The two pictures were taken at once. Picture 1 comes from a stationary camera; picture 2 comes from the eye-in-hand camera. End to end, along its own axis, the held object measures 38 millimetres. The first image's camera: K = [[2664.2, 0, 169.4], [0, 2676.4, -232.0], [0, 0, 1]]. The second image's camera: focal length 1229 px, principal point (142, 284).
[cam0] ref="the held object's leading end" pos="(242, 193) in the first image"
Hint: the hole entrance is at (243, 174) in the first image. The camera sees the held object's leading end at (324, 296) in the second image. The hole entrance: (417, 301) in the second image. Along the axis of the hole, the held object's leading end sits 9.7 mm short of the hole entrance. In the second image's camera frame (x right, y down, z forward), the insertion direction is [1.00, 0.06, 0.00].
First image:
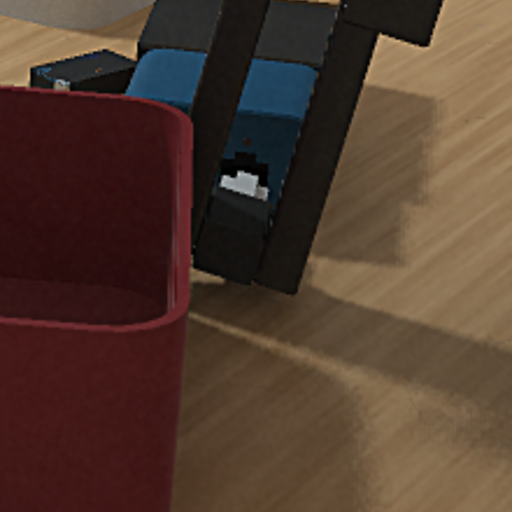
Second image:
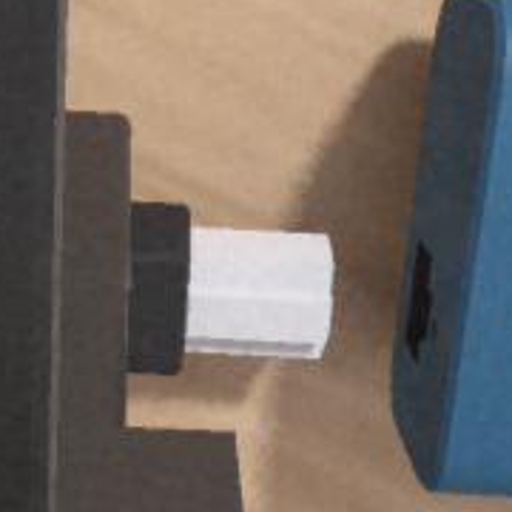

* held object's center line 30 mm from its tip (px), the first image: (231, 239)
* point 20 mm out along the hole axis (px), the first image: (236, 203)
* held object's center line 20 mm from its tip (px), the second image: (139, 286)
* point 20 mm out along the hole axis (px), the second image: (230, 290)
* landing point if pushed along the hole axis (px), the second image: (414, 301)
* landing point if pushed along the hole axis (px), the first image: (245, 179)
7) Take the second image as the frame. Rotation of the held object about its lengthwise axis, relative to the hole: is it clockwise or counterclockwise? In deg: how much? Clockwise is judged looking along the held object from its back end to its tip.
clockwise, 11 degrees
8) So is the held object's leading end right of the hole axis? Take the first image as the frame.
yes
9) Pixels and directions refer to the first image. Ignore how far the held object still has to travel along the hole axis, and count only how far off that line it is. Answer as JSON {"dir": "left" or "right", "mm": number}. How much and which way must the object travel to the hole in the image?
{"dir": "left", "mm": 0.8}
